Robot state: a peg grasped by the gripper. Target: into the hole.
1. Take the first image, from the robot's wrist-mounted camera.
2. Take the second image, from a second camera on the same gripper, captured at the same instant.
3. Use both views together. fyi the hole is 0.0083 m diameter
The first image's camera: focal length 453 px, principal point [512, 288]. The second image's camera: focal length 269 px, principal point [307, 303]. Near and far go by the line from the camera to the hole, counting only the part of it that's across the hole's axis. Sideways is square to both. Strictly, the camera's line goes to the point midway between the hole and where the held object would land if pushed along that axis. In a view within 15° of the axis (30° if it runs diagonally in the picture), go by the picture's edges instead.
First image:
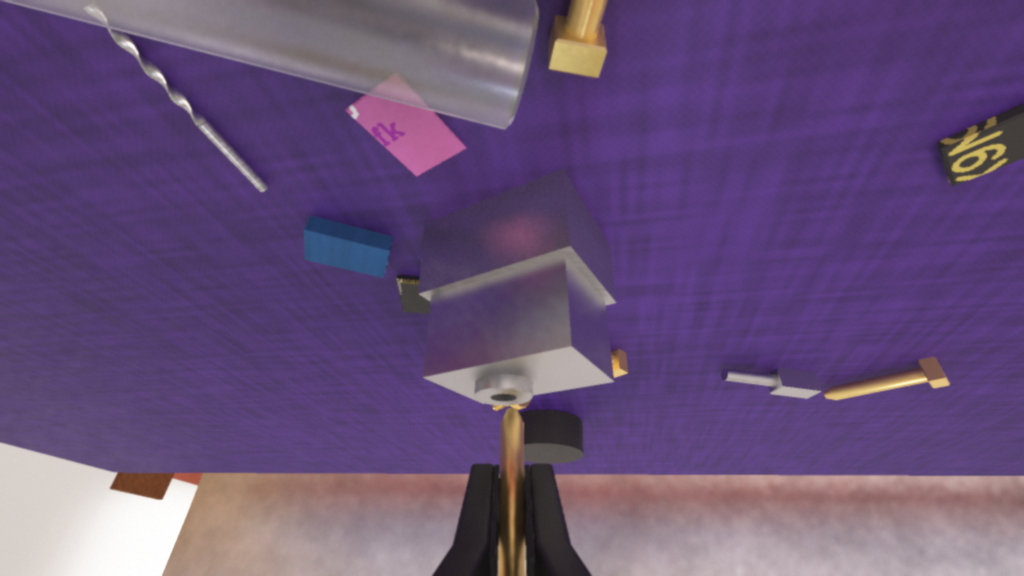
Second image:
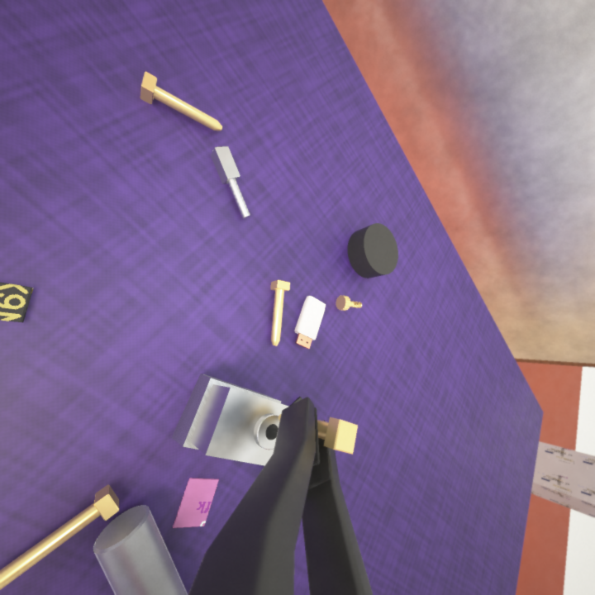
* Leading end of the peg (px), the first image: [512, 409]
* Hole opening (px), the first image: [503, 397]
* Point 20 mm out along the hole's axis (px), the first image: [503, 467]
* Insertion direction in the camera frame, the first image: [0.00, -0.87, 0.50]
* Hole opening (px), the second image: [272, 432]
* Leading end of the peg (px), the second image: [280, 417]
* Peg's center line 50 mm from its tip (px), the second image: [343, 436]
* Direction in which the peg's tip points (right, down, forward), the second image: [-0.61, 0.17, 0.78]
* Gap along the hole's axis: 1.4 mm
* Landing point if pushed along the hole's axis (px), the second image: [279, 416]
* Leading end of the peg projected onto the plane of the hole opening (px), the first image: [512, 405]
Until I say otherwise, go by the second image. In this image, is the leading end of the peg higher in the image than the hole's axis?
Yes
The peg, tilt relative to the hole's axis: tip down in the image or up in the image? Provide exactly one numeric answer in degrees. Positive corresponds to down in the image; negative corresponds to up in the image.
0
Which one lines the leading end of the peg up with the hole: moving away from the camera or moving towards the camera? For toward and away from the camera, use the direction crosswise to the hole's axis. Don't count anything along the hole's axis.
Towards
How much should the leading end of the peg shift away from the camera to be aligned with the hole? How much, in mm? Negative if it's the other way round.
-1.4
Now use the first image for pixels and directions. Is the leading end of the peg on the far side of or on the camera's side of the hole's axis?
Far side
